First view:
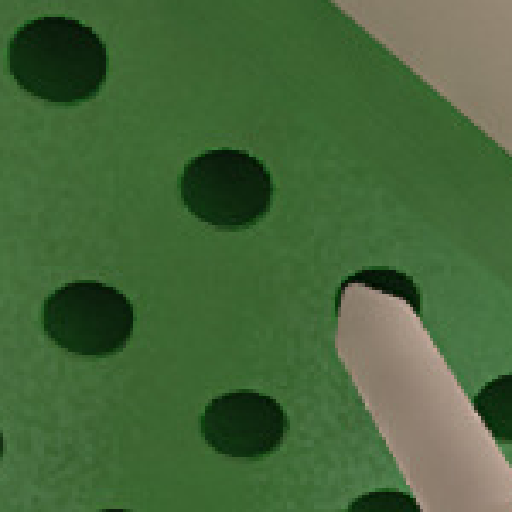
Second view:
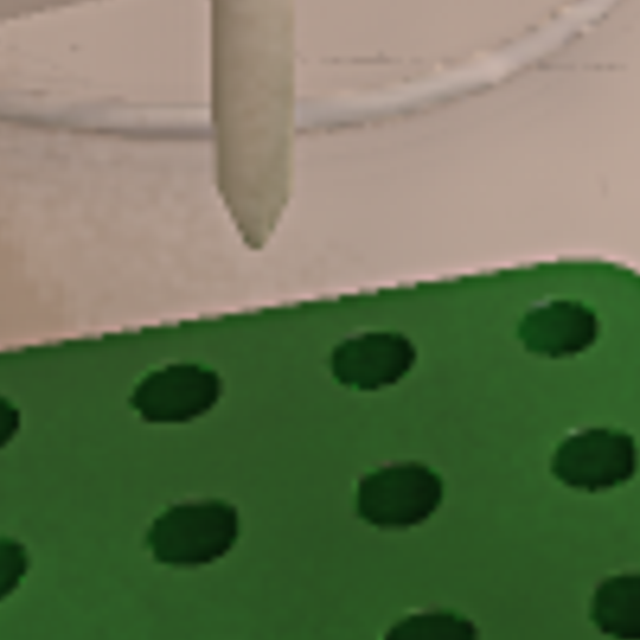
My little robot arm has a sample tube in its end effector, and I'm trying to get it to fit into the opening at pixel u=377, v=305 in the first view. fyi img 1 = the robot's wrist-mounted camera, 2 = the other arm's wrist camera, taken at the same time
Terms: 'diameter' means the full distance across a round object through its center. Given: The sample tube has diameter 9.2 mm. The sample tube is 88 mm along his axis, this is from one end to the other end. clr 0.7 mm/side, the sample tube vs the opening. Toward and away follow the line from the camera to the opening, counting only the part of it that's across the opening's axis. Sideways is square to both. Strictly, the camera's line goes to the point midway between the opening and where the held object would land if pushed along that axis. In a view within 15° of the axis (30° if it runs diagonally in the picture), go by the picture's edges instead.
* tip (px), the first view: (353, 292)
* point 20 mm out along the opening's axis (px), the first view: (380, 401)
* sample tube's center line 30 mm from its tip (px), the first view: (444, 451)
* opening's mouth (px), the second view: (370, 358)
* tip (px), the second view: (255, 244)
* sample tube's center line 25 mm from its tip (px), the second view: (253, 47)
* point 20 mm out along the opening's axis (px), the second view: (339, 235)
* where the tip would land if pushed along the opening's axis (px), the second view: (282, 337)
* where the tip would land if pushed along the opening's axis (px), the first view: (352, 224)
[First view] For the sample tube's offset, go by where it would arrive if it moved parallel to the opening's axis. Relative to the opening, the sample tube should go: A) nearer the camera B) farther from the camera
B
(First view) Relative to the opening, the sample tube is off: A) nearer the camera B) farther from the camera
A
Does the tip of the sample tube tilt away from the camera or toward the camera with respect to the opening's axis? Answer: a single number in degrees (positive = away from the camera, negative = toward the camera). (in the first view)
-1
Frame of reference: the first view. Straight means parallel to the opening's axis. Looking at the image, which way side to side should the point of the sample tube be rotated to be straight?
Right
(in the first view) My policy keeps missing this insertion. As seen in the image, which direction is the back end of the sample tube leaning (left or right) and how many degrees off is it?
Right, 17 degrees
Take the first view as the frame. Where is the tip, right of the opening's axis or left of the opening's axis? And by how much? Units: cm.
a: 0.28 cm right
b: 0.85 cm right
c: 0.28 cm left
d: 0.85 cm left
c
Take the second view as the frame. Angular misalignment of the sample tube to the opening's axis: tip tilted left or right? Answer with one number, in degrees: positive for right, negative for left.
-14
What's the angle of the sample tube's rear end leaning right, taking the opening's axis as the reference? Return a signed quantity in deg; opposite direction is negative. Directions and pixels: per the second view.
14
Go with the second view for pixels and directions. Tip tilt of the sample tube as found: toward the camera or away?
As found, the tip is tilted 10° toward the camera.
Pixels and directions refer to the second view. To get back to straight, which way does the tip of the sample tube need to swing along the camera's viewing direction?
Away from the camera
